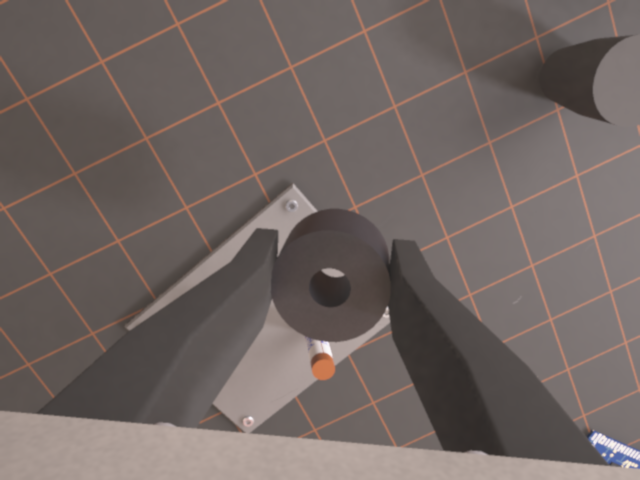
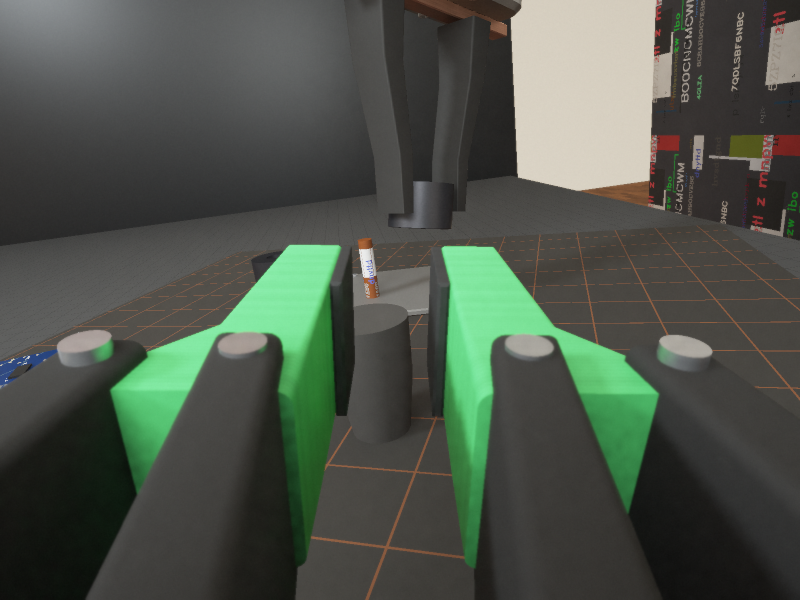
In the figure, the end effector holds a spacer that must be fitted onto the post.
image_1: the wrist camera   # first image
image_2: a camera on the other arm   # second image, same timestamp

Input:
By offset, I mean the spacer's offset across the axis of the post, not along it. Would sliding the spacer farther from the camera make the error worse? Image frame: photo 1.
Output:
No

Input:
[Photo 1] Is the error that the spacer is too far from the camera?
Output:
No

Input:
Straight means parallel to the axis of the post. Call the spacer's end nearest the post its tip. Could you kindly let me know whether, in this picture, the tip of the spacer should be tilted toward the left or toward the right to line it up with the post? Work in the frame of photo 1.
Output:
The tip should be tilted toward the left.

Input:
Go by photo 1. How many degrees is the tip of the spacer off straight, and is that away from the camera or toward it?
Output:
4°, away from the camera

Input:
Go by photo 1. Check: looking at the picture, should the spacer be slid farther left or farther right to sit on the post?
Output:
Farther left

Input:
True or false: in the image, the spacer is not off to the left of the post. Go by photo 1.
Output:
True
